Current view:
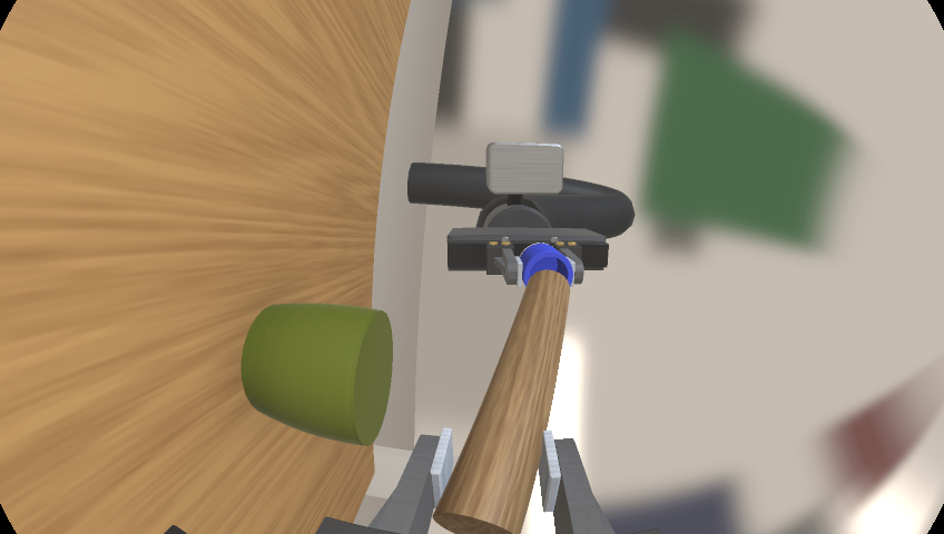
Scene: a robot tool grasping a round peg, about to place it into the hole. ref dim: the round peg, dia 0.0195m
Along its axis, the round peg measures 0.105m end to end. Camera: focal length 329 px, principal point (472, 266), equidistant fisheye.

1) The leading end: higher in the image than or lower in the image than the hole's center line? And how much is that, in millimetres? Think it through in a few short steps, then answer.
Leading end at (548, 289), hole at (549, 276)
Gap along the axis ≈ 17.8 mm
Pushed straight in, it lands at (541, 279)
Its miss has a component of 2.7 px down in the image
Scale that way ≈ 1.96 px/mm
Offset = 2.7 / 1.96 = 1.4 mm
Answer: Lower, 1.4 mm
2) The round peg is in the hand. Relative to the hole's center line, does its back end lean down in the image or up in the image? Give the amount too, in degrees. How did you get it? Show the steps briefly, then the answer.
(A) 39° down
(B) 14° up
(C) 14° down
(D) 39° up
Leading end at (548, 289)
50 mm back along its center line: (528, 367)
If it were straight, that would be at (580, 336)
The difference has a component of 35.0 px down in the image
At about 2.84 px/mm, that's 35.0 / 2.84 = 12.3 mm
Its back end leans asin(12.3 / 50) = 14° that way, so its leading end points up in the image
Answer: C
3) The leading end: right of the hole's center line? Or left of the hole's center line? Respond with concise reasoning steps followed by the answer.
Leading end at (548, 289), hole at (549, 276)
Gap along the axis ≈ 17.8 mm
Pushed straight in, it lands at (541, 279)
Its miss has a component of 7.7 px left
Scale that way ≈ 1.96 px/mm
Offset = 7.7 / 1.96 = 3.9 mm
Answer: Left
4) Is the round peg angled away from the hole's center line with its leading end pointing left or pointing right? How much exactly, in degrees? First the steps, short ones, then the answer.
Leading end at (548, 289)
50 mm back along its center line: (528, 367)
If it were straight, that would be at (580, 336)
The difference has a component of 46.1 px left
At about 3.11 px/mm, that's 46.1 / 3.11 = 14.8 mm
Its back end leans asin(14.8 / 50) = 17° that way, so its leading end points right
Answer: Right, 17°
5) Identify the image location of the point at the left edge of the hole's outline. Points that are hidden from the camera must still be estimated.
(529, 276)
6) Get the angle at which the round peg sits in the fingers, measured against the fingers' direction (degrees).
23°
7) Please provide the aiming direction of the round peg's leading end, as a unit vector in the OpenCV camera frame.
[0.32, -0.45, 0.84]
